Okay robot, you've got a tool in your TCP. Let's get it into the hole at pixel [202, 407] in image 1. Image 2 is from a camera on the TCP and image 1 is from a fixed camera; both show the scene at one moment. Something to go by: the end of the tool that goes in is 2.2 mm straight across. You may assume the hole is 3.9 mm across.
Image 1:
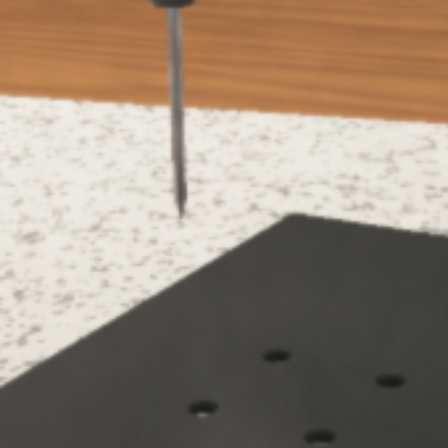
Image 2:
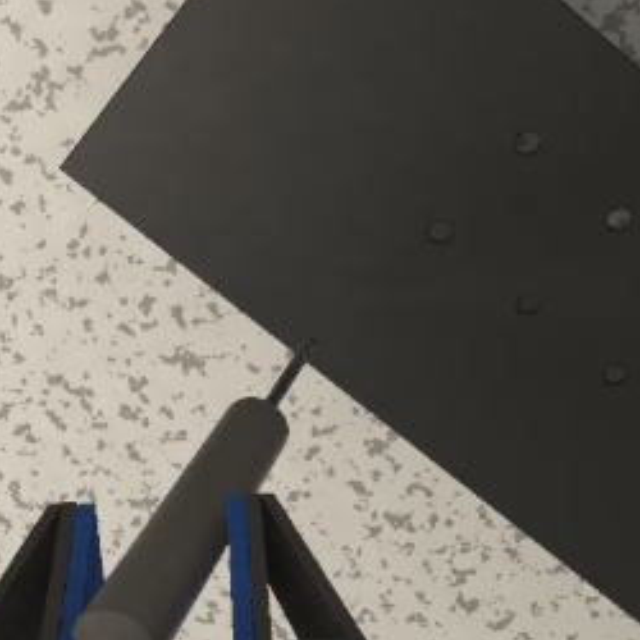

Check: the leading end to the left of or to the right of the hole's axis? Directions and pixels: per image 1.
left

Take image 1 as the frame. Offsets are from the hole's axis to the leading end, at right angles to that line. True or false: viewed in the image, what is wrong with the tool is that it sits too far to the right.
False

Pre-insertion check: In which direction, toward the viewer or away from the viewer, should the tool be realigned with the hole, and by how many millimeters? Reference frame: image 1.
Toward the viewer, 36 mm

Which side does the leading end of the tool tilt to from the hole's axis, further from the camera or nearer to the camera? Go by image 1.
nearer

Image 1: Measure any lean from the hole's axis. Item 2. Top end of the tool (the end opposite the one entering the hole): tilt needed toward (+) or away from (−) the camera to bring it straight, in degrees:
10°

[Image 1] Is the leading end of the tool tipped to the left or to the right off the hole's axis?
left

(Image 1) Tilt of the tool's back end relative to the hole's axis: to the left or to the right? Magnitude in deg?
right, 3°
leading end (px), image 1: [181, 219]
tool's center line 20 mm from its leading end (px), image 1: [176, 96]
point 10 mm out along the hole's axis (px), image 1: [197, 347]
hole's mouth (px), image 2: [530, 306]
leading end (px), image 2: [313, 337]
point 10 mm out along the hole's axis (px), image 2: [536, 329]
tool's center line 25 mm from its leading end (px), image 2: [275, 397]
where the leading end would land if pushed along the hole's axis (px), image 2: [318, 298]
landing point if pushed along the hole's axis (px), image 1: [189, 314]

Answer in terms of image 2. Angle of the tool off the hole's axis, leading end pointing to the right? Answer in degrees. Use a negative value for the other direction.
9
